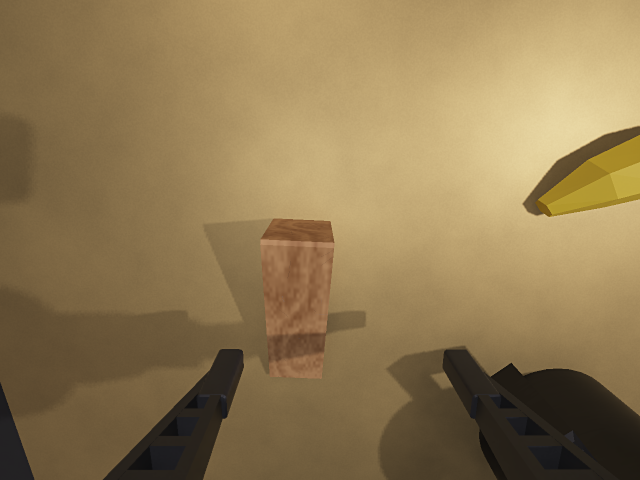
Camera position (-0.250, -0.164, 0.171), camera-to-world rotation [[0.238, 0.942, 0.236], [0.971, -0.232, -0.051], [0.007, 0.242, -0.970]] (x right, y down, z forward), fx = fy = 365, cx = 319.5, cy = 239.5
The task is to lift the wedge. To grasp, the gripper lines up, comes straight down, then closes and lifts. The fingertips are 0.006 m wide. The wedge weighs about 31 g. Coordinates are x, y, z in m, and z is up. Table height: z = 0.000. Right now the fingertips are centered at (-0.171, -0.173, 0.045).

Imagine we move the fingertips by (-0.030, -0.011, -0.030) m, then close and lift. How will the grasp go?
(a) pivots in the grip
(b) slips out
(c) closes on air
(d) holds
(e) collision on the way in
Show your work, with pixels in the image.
Open fingertips: (213, 269) and (385, 270)
Their height above the table: 0.015 m
Way in: clear.
The fingers overlap it by 0.020 m from their tips.
Width at the pads: 0.026 m
Once gripped, the pads press on it head-on.
Weight: about 31 g
Center of mass: (298, 289), 0.009 m horizontally from the middle of where it's gripped
The pads can hold that.
Answer: d

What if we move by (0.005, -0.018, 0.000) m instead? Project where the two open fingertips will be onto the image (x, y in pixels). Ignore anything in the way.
(204, 380) and (400, 380)

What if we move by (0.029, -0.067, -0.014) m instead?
(124, 429) and (295, 429)

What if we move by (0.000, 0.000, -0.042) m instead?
(260, 312) and (414, 312)

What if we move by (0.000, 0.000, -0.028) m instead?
(255, 325) and (422, 325)

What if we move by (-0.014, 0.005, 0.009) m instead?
(241, 336) and (458, 336)

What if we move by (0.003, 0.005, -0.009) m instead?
(262, 351) and (448, 351)
